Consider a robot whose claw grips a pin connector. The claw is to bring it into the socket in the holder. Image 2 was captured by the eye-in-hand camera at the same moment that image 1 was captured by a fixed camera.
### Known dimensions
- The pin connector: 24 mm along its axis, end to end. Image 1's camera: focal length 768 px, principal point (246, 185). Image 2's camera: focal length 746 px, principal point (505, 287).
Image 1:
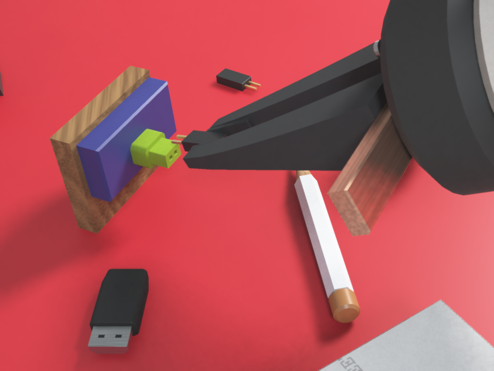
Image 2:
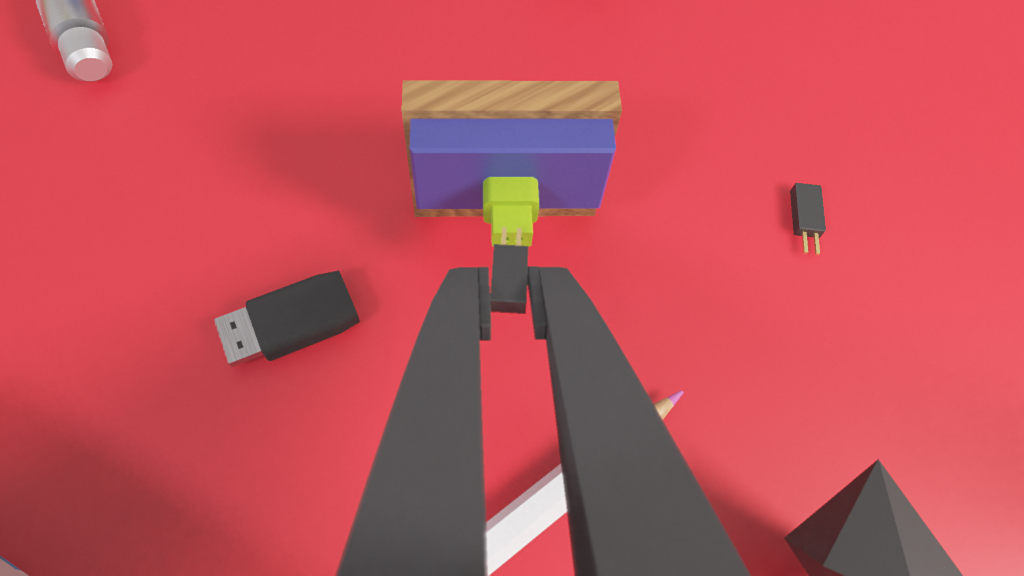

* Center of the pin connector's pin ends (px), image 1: (174, 139)
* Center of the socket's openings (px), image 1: (173, 155)
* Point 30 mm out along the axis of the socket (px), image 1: (239, 172)
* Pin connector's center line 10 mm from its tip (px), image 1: (194, 141)
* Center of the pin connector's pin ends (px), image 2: (511, 229)
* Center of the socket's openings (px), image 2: (512, 239)
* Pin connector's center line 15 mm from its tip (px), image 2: (509, 276)
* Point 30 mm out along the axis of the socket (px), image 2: (516, 350)
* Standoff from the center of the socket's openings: 2.8 mm
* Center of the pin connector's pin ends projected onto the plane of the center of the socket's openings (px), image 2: (511, 219)
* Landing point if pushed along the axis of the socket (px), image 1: (168, 137)
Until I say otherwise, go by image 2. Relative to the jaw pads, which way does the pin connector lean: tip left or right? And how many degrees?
5 degrees right
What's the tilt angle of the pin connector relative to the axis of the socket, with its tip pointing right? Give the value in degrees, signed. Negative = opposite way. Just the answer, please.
4
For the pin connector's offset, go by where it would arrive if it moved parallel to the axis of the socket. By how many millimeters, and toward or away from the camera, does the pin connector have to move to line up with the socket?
9.3 mm away from the camera.
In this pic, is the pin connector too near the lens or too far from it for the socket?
Too near
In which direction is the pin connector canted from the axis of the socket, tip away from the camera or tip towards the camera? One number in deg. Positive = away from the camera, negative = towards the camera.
13
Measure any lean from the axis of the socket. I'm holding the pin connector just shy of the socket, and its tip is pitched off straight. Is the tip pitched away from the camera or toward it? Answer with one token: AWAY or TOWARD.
AWAY
